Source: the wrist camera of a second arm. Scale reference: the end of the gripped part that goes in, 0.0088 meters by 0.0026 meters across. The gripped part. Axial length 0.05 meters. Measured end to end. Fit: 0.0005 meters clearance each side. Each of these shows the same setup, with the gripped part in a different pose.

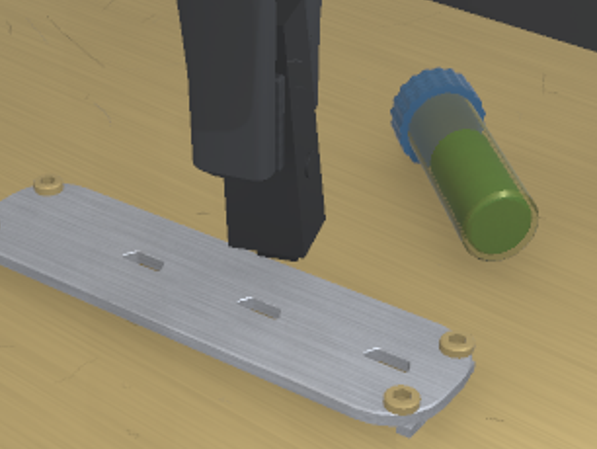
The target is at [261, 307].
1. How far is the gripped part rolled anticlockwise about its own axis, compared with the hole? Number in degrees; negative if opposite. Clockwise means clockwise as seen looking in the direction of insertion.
15
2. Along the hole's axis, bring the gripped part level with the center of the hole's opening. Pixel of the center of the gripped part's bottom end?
[279, 293]
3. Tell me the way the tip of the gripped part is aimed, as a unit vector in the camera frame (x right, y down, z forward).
[0.07, 0.65, 0.75]

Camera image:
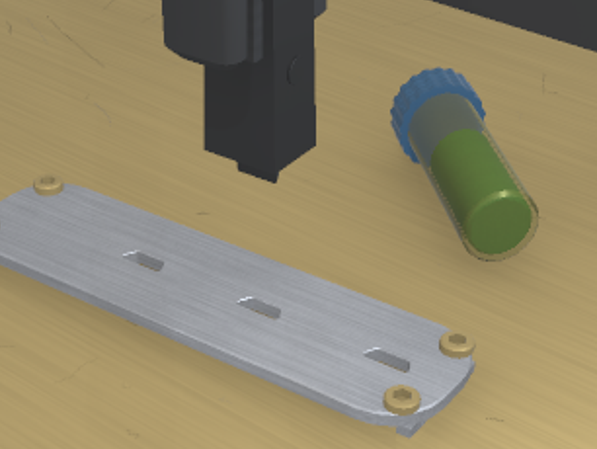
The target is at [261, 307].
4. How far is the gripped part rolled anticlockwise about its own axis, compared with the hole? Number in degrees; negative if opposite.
0
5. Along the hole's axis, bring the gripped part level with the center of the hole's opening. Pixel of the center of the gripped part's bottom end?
[261, 307]
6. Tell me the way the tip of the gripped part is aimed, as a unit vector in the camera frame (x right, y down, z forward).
[-0.01, 0.71, 0.71]

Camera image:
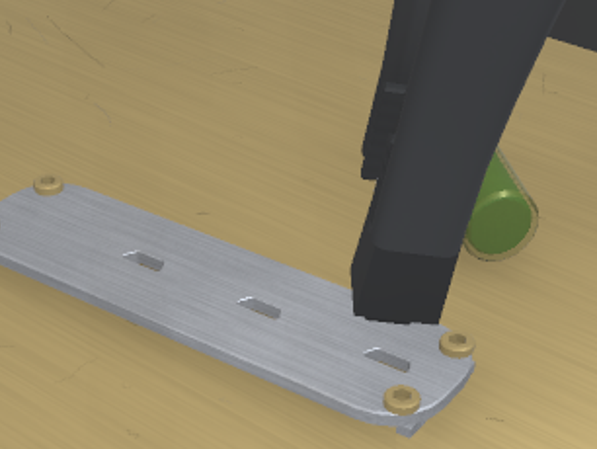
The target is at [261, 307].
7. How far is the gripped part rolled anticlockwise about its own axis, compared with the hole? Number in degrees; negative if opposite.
36
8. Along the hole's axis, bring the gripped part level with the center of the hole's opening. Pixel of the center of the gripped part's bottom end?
[383, 355]
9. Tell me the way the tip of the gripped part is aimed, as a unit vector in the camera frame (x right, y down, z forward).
[-0.16, 0.62, 0.77]

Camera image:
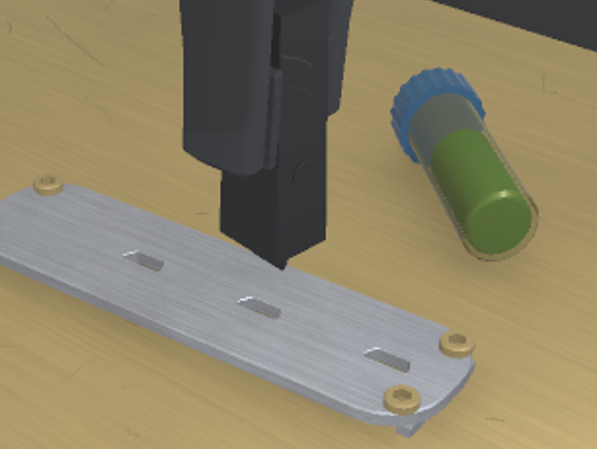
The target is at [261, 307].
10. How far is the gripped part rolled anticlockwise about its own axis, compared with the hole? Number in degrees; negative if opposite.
-12
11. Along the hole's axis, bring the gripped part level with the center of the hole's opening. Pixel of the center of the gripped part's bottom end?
[271, 313]
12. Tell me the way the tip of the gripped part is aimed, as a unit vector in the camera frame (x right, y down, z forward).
[-0.02, 0.69, 0.72]

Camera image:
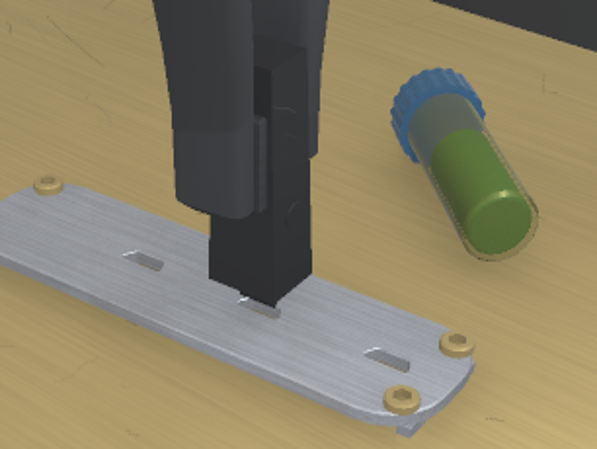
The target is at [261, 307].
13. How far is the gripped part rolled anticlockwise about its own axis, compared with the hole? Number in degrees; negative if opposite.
0
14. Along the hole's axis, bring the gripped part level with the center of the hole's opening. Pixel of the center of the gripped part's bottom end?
[260, 306]
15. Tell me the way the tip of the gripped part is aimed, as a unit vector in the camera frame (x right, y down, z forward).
[-0.01, 0.71, 0.71]

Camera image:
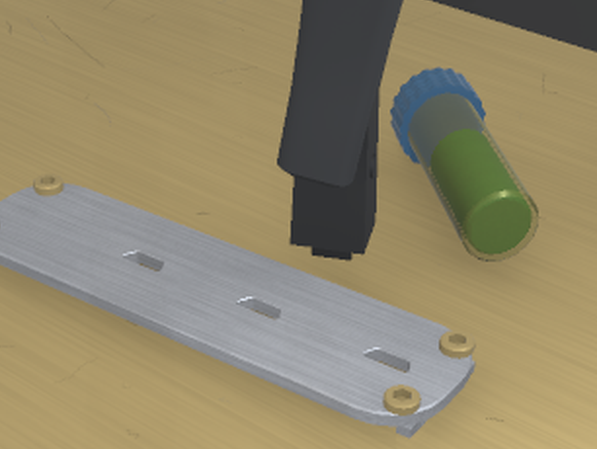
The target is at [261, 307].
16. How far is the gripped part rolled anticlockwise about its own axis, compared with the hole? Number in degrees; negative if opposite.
21
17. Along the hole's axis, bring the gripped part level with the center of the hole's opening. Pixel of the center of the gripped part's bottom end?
[332, 255]
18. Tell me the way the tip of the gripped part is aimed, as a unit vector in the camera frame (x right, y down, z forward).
[-0.01, 0.71, 0.71]

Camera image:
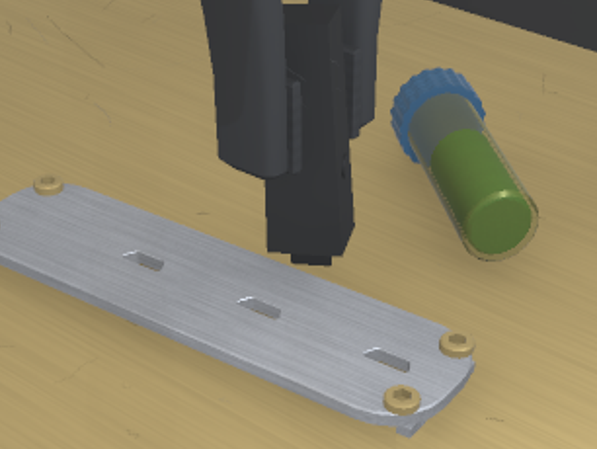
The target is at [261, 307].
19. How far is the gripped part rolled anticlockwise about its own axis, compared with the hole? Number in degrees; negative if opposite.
21
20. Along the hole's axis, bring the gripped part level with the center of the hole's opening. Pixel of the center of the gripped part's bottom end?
[312, 267]
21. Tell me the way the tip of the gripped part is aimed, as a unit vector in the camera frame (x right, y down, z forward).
[0.06, 0.75, 0.66]

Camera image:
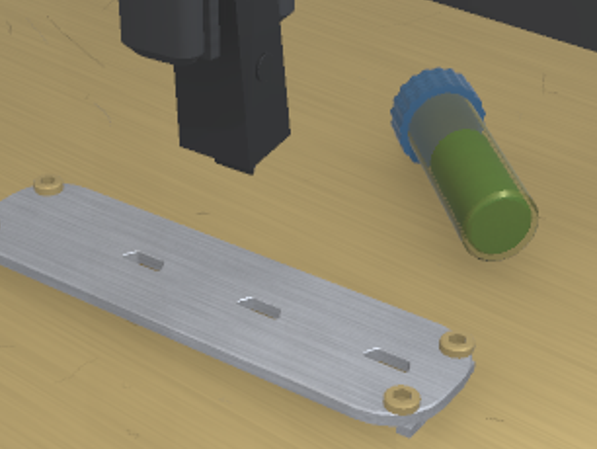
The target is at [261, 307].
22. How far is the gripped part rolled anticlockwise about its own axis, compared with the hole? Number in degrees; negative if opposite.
1
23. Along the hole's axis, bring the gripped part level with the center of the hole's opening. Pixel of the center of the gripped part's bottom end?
[240, 297]
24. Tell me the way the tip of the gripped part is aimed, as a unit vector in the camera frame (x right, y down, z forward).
[0.05, 0.64, 0.76]
